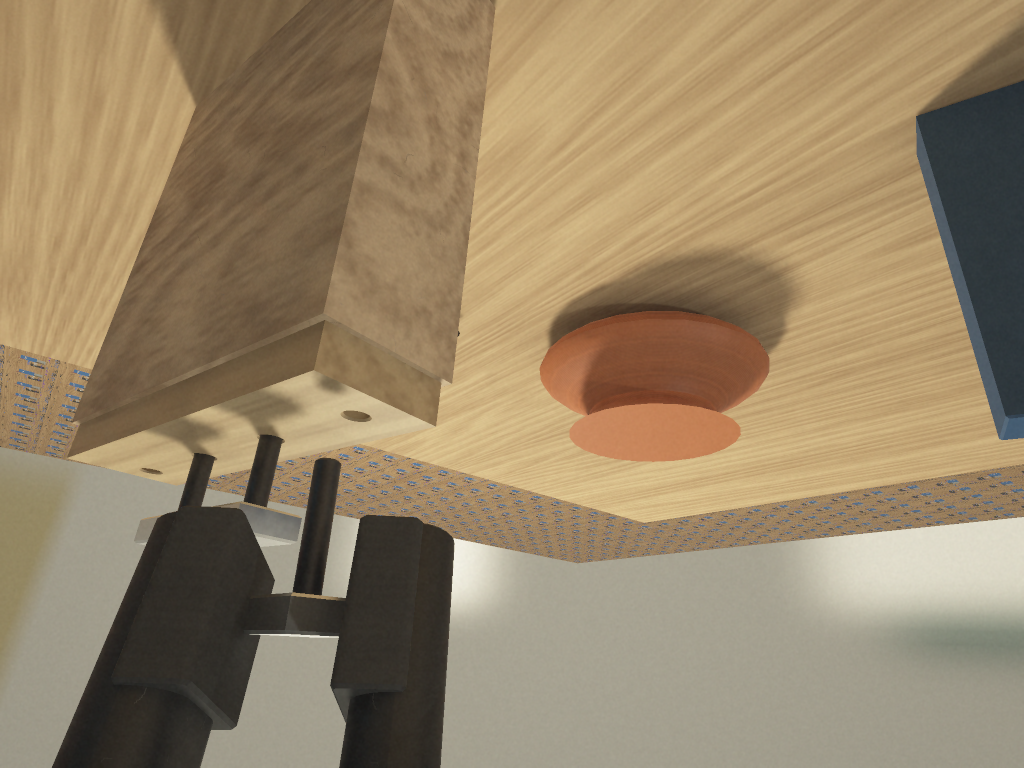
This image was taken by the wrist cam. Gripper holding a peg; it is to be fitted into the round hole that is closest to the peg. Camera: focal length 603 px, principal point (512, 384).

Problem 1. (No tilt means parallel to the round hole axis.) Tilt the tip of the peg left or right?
Right
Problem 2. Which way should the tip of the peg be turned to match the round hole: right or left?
Right
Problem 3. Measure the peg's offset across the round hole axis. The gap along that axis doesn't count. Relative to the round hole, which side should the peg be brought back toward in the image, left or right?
Right
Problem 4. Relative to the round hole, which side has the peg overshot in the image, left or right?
Left
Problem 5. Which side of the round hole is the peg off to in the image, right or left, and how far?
Left, 3.3 mm
